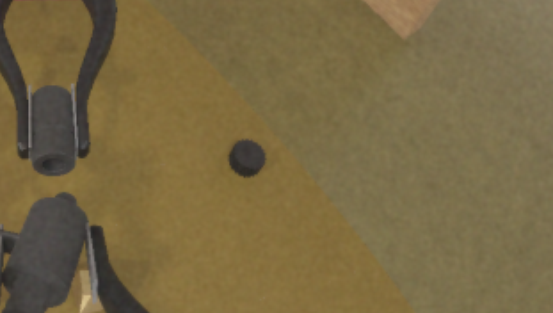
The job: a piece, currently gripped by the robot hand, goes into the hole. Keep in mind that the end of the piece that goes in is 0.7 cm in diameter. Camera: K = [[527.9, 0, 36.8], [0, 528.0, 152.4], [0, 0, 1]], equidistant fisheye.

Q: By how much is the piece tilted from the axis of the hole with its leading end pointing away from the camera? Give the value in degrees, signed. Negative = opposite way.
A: 18
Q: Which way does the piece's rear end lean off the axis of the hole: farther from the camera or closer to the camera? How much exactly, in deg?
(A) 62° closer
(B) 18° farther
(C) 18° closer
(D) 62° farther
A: C
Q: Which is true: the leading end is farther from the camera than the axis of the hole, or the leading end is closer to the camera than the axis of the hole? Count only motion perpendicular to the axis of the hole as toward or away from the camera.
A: Farther
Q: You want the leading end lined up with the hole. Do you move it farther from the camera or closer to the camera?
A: Closer
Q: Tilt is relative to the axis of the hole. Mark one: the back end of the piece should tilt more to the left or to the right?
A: right
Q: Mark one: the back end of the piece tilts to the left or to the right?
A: left
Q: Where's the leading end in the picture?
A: (66, 200)
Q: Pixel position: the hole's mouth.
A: (54, 165)
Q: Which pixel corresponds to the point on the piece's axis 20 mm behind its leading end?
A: (48, 248)
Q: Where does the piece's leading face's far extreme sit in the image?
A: (65, 208)
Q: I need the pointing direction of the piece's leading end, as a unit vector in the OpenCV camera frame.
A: [0.28, -0.60, 0.75]
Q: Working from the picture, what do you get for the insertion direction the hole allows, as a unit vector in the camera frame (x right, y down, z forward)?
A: [-0.01, -0.82, 0.57]
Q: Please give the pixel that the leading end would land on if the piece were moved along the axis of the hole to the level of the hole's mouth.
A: (64, 167)
